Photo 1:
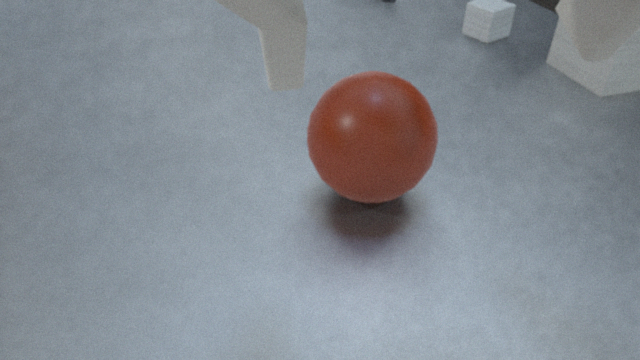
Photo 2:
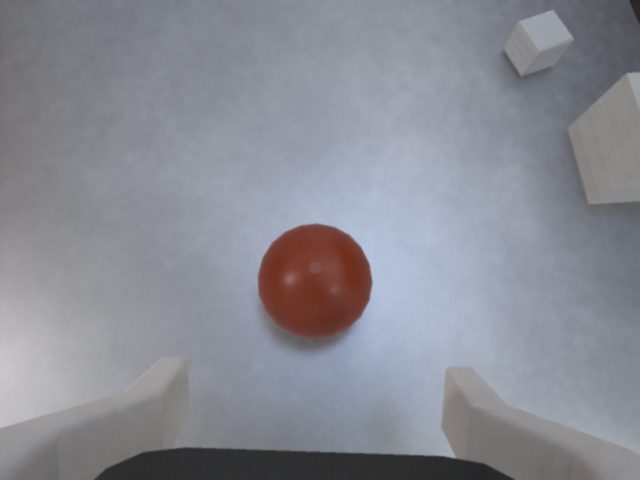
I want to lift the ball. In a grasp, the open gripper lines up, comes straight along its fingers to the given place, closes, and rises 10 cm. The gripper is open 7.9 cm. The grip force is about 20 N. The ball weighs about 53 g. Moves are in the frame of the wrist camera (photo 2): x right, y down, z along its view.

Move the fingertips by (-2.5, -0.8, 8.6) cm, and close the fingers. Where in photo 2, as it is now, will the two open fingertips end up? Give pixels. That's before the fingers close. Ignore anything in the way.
(195, 313) and (346, 318)

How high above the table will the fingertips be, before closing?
0.8 cm

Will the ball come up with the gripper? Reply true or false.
false
